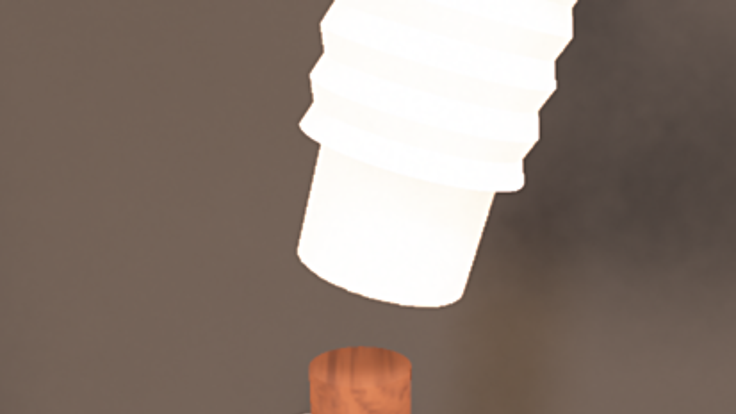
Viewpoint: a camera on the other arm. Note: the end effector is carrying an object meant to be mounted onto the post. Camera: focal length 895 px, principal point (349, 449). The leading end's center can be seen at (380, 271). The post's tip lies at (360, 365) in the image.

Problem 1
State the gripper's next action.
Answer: Tilt the object's tail end 15° left, pivoting on its leading end. Shift the object 2.7 mm left and 0.5 mm to the near side. Then push it straight on.
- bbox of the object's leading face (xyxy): [298, 240, 461, 307]
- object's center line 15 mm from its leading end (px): (411, 155)
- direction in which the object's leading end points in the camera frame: [-0.24, 0.85, 0.48]
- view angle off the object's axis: 73°
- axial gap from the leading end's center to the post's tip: 12.9 mm
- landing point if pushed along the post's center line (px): (380, 364)
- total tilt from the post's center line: 15°
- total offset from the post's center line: 2.8 mm
